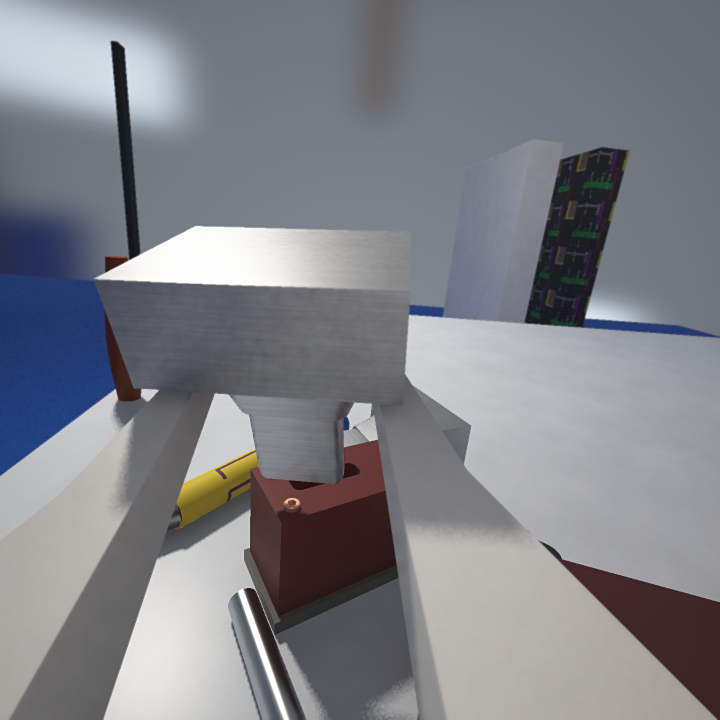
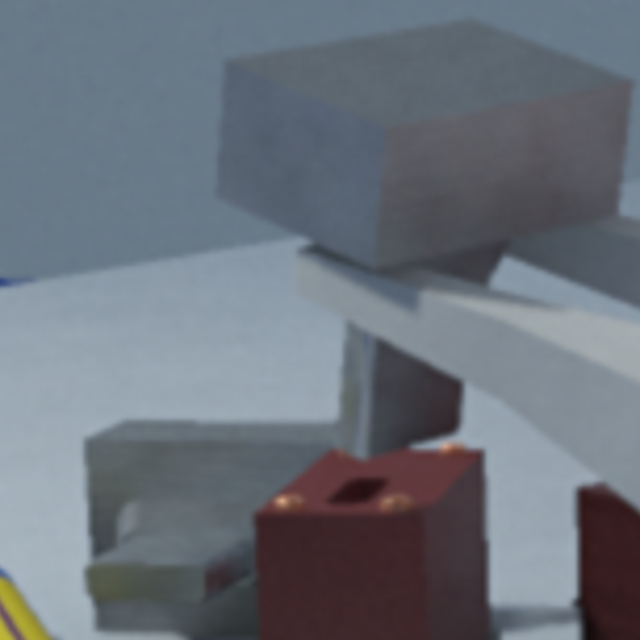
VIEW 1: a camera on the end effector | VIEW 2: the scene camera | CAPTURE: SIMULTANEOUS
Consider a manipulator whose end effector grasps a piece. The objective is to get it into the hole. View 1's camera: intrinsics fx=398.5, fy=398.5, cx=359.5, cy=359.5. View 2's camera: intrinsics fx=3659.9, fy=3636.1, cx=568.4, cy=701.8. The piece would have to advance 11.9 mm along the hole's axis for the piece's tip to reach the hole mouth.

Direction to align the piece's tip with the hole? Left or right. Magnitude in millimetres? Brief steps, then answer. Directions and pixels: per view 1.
Tip at [302, 471], hole at [325, 475]
Gap along the axis ≈ 11.9 mm
Pushed straight in, it lands at [301, 503]
Its miss has a component of 22.7 px left
Scale that way ≈ 2.96 px/mm
Offset = 22.7 / 2.96 = 7.7 mm
Answer: 7.7 mm right

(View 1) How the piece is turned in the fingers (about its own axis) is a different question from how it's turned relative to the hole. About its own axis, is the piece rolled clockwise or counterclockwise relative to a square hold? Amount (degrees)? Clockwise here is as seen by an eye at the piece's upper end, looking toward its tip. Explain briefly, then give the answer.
Across its tip, its midline runs from [264, 468] to [342, 475]
Square in the fingers, that would run from [262, 474] to [342, 469]
So it's rolled about 11° clockwise
Answer: 11° clockwise

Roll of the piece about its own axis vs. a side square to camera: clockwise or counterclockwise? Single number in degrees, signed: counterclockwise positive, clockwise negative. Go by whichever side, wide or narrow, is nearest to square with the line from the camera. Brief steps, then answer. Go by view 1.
Across its tip, its midline runs from [264, 468] to [342, 475]
Square to the camera, that would run from [262, 478] to [342, 465]
So it's rolled about 18° clockwise
Answer: -18

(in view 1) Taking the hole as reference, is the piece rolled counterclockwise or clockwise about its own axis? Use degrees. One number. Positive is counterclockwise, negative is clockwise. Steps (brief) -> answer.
Across its tip, its midline runs from [264, 468] to [342, 475]
Matched to the hole, that would run from [264, 488] to [337, 456]
So it's rolled about 37° clockwise
Answer: -37

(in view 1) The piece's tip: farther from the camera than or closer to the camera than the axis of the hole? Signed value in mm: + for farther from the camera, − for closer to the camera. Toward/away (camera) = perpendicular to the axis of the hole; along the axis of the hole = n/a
-15.8

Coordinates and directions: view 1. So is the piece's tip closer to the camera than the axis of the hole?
yes

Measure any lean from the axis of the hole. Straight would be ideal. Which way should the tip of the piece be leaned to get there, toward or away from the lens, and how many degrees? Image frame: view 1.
Toward the lens, 13°

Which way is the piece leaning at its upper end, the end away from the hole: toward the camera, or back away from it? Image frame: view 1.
Toward the camera

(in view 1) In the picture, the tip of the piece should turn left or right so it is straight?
left

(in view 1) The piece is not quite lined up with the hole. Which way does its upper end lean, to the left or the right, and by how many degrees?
To the left, 6°
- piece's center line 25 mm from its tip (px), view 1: [295, 408]
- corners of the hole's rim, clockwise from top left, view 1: [286, 478], [351, 461], [362, 473], [295, 491]
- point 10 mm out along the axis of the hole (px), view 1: [327, 451]
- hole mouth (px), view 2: [358, 491]
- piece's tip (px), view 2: [398, 439]
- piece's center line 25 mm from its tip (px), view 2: [410, 309]
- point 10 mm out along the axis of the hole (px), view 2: [356, 437]
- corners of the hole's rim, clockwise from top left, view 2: [322, 504], [350, 478], [393, 478], [366, 504]
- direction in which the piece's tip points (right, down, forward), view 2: [-0.10, 0.89, 0.44]
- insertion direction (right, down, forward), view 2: [0.03, 0.97, 0.23]
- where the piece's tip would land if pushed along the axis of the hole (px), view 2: [401, 504]
